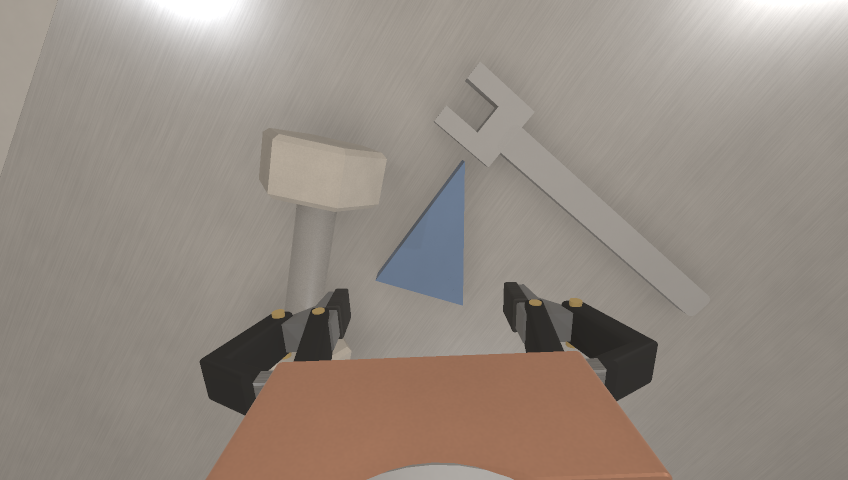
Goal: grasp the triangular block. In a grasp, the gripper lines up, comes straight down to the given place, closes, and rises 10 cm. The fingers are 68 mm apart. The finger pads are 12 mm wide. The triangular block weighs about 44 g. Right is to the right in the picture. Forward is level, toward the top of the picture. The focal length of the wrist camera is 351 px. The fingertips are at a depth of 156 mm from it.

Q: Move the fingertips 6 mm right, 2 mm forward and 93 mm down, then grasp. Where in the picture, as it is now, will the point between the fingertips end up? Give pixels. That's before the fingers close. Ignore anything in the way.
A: (433, 236)

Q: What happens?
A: It's held firmly, and lifts cleanly.
